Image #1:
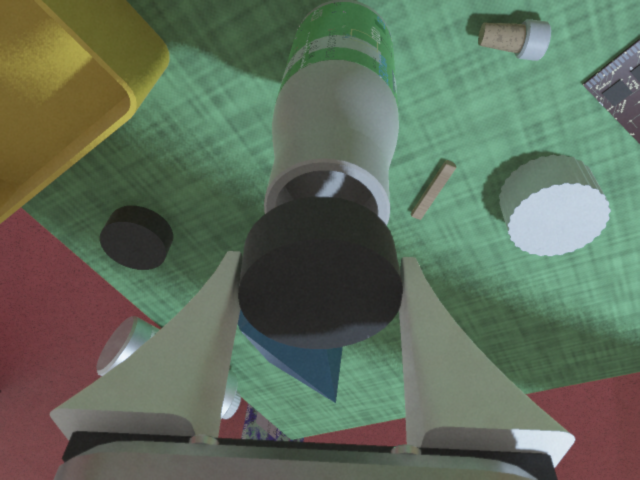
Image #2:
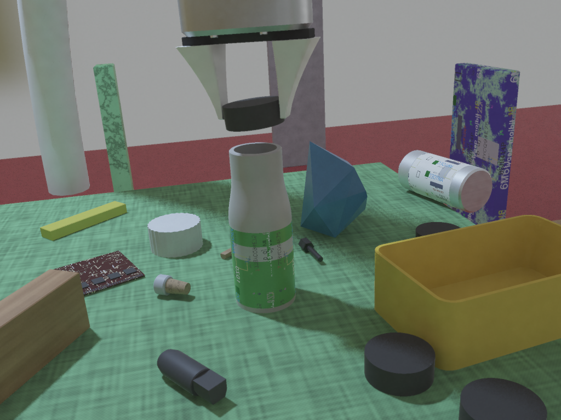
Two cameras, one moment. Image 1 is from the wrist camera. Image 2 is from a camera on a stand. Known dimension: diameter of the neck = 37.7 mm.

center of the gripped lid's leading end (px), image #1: (319, 255)
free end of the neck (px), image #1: (326, 213)
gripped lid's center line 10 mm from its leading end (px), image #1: (320, 282)
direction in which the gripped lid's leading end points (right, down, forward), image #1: [-0.02, -0.67, 0.74]
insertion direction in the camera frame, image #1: [0.07, -0.67, 0.73]
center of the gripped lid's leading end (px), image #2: (255, 124)
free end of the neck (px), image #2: (255, 148)
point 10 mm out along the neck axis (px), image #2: (254, 134)
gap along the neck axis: 17 mm
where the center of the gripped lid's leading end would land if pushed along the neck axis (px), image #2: (257, 147)
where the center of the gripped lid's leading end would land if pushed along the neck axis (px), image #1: (323, 217)
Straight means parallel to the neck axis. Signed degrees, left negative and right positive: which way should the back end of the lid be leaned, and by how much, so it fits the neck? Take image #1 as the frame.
-5°
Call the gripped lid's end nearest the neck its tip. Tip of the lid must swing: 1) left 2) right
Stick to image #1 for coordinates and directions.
2
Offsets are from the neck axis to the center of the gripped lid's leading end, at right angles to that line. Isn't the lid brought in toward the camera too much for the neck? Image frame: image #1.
No
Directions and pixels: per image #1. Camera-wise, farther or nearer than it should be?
Farther
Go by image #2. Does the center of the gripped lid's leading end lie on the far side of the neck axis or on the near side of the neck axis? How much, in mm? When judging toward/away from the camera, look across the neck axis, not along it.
1 mm to the far side
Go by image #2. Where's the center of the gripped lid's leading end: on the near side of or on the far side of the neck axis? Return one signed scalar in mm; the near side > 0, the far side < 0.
-1
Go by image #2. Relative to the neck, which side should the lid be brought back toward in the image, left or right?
Left
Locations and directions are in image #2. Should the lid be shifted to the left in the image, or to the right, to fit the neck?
It should be shifted to the left.
